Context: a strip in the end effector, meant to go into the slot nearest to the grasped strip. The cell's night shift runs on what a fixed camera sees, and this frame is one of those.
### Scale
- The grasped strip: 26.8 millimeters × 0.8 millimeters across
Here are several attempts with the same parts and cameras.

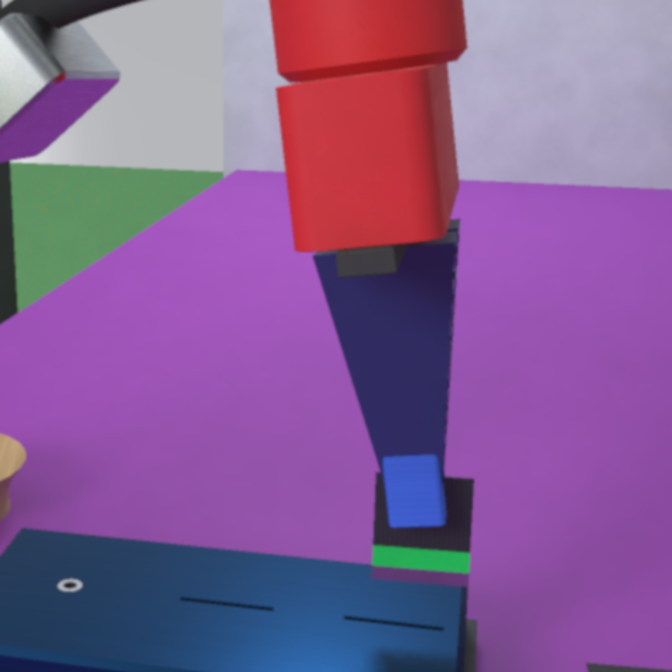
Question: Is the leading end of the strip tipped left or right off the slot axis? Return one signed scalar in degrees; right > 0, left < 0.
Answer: -1
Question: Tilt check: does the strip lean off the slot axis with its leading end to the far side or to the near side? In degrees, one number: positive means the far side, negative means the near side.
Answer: -6
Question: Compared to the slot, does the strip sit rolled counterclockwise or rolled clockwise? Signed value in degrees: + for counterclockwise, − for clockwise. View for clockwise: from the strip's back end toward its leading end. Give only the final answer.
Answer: 4
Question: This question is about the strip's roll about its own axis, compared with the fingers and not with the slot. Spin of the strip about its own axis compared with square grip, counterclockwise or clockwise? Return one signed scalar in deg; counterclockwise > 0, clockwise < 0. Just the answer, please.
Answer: 4
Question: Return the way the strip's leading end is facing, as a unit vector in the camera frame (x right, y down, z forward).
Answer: [0.00, 0.98, 0.18]
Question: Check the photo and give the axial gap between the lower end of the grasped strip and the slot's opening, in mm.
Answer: 14.0 mm

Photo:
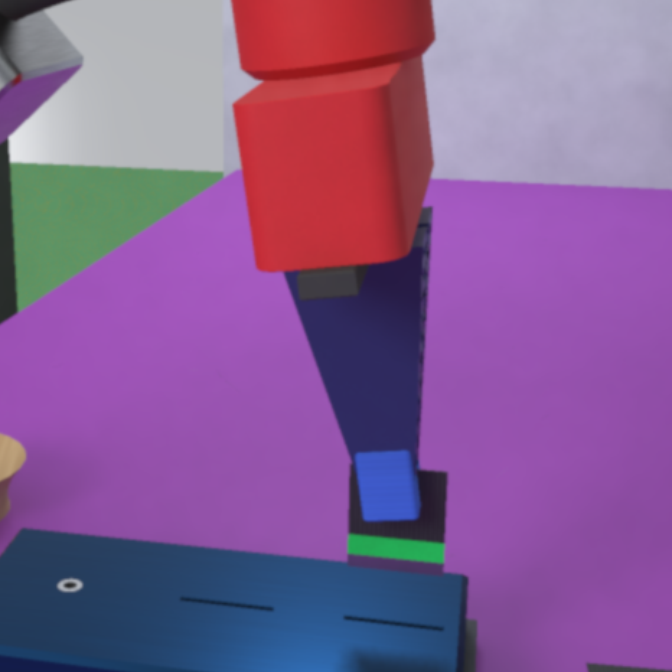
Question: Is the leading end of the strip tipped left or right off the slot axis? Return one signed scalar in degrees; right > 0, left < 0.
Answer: 0
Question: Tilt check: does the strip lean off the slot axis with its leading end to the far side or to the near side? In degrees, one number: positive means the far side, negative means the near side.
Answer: 0
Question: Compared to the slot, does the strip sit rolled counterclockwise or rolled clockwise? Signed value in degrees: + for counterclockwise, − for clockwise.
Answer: 0
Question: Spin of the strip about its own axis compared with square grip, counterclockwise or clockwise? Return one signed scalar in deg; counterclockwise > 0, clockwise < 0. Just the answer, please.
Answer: 0
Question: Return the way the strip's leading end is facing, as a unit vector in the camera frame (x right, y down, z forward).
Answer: [0.03, 0.96, 0.27]
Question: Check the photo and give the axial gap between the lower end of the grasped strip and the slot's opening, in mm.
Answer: 16.8 mm

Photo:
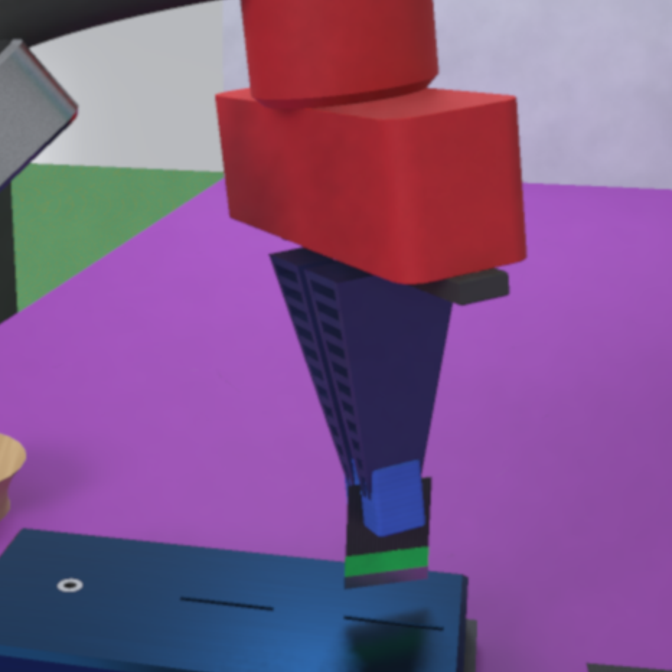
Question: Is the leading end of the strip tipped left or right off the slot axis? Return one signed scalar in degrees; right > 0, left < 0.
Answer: -1
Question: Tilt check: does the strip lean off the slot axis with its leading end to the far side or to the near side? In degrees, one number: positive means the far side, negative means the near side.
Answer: -5
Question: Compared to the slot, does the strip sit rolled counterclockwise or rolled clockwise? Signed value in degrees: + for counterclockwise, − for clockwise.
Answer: 32
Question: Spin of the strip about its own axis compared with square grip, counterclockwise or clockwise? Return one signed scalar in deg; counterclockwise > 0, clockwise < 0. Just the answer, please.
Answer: 0
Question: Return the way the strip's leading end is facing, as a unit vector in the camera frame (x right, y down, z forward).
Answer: [0.00, 0.98, 0.20]
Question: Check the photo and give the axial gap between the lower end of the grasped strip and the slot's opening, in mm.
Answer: 7.0 mm

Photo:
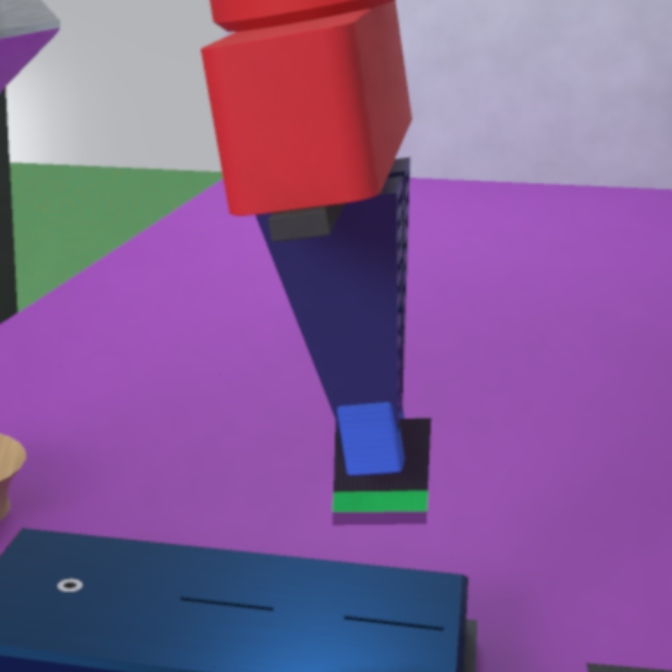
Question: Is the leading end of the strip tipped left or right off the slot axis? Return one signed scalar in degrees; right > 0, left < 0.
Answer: 0
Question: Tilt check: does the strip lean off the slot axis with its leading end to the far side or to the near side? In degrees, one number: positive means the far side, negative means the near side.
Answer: -3
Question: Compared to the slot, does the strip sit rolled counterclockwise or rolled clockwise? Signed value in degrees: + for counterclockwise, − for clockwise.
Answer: 16
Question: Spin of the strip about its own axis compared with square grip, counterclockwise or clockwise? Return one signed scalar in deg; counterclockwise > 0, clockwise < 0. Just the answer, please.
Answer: 16
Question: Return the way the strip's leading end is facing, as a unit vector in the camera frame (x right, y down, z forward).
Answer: [0.01, 0.97, 0.23]
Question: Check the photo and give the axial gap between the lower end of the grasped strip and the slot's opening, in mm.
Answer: 29.6 mm

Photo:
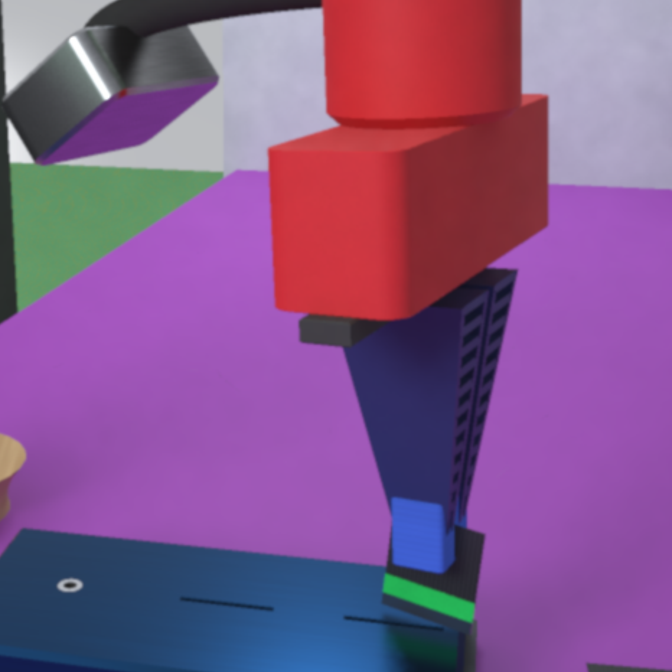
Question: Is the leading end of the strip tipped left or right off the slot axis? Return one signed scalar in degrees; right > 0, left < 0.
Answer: -5
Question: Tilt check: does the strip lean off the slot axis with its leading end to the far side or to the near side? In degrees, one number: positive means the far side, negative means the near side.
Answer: 1
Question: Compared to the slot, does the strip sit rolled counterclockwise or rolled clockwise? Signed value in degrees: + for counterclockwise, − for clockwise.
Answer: -18
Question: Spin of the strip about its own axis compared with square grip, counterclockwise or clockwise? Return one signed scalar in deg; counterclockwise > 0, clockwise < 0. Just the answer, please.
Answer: 0
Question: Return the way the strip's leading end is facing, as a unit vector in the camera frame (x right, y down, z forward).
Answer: [-0.05, 0.95, 0.30]
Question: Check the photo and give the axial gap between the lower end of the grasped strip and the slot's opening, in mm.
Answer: 1.2 mm

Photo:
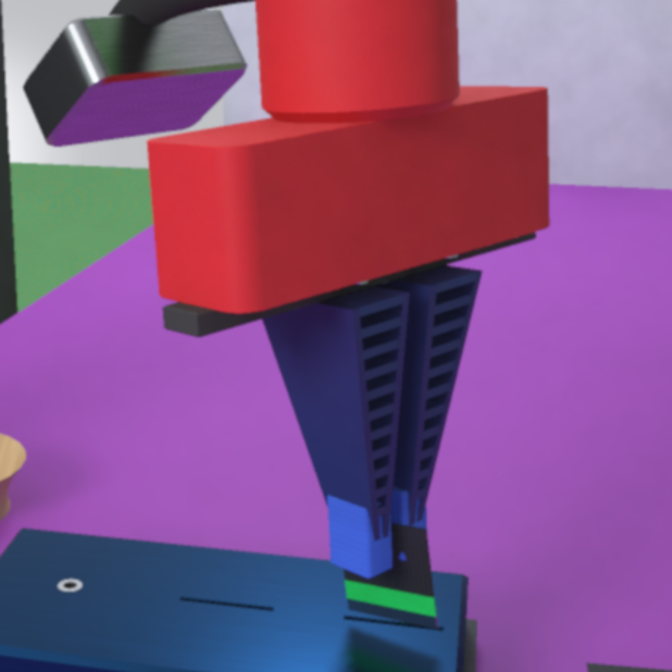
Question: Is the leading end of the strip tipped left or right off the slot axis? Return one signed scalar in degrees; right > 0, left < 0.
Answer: 8
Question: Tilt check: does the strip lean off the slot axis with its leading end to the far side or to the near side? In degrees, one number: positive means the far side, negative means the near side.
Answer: 5
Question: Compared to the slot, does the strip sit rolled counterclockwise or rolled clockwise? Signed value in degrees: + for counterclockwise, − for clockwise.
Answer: -19
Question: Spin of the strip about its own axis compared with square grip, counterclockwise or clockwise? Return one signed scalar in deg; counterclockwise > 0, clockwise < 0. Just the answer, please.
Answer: 18
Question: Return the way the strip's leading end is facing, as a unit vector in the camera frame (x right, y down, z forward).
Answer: [0.17, 0.93, 0.33]
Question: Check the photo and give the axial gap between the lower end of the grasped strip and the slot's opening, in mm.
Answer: 4.7 mm

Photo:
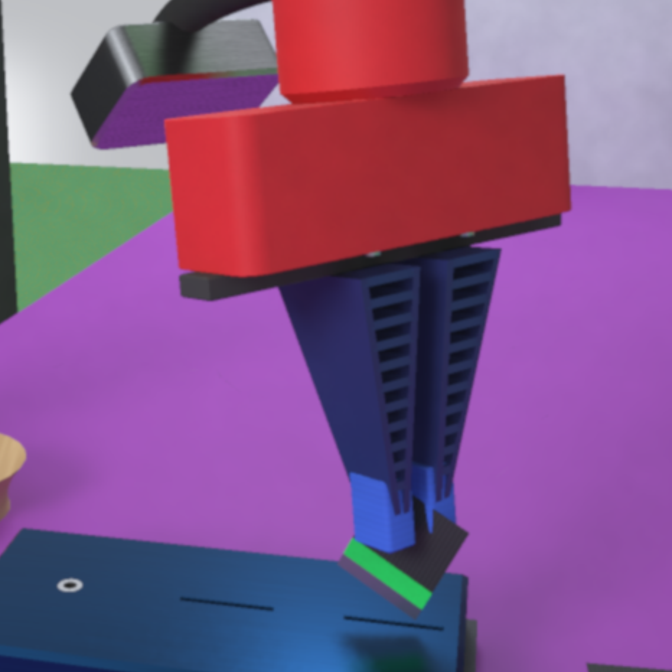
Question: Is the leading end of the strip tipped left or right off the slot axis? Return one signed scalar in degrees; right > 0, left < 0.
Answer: -25
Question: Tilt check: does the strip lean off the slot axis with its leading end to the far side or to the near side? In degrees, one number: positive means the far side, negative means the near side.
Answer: 2
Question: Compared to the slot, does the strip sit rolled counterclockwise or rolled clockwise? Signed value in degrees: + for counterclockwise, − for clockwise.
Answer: -16
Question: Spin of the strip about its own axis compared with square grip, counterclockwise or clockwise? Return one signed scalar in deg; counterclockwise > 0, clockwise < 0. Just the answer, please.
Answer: 23
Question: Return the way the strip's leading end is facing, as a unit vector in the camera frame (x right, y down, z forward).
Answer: [-0.39, 0.85, 0.37]
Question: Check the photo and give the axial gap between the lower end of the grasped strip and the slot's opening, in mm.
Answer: 8.8 mm
